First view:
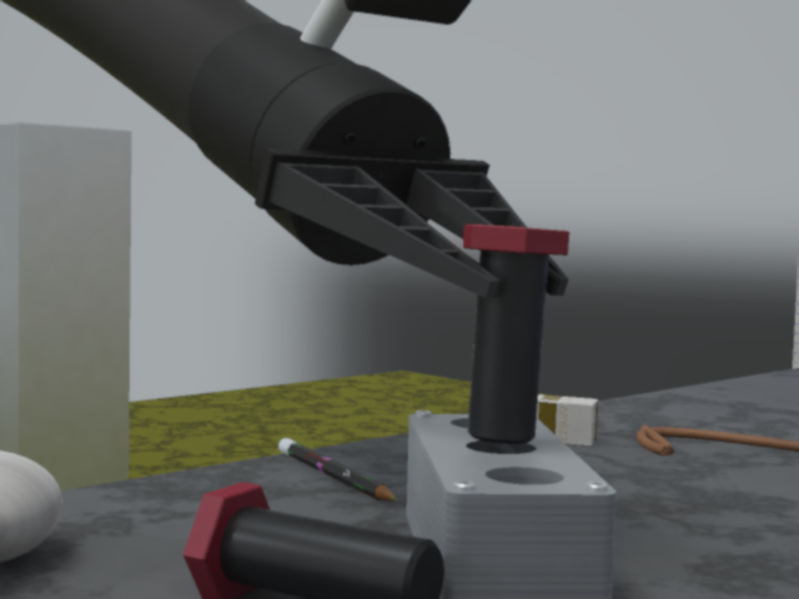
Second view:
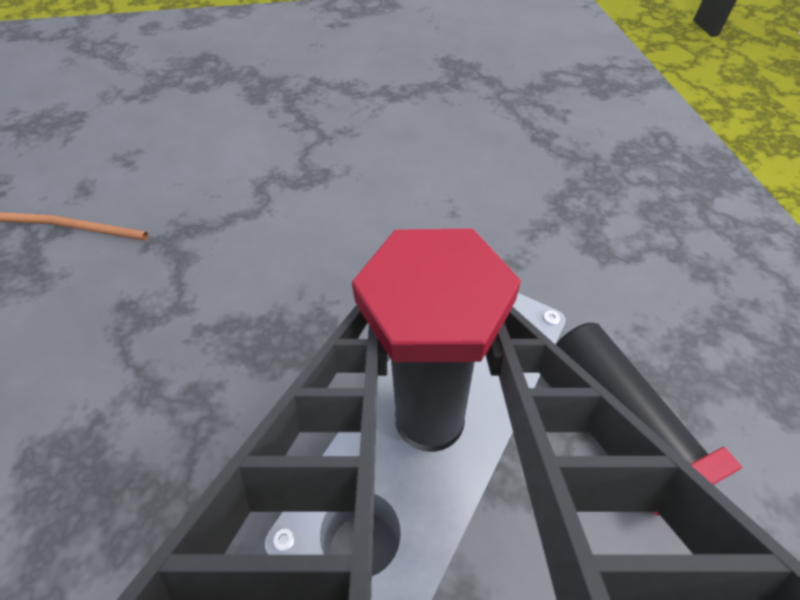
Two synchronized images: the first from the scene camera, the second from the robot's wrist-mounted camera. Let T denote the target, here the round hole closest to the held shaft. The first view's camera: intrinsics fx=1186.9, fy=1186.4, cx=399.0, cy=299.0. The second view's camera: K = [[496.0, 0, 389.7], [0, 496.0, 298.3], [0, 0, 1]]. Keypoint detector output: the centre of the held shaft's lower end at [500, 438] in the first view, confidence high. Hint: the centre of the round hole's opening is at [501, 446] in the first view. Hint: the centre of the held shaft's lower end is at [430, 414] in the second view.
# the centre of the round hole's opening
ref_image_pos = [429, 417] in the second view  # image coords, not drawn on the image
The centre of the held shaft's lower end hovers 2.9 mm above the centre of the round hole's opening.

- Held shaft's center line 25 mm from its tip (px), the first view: [506, 367]
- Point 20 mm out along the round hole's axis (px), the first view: [503, 389]
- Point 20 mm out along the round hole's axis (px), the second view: [433, 391]
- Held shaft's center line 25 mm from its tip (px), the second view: [431, 380]
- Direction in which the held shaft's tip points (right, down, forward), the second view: [0.05, 0.60, 0.80]
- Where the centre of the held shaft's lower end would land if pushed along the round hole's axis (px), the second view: [429, 417]
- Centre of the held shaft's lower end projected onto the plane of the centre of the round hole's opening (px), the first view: [500, 446]
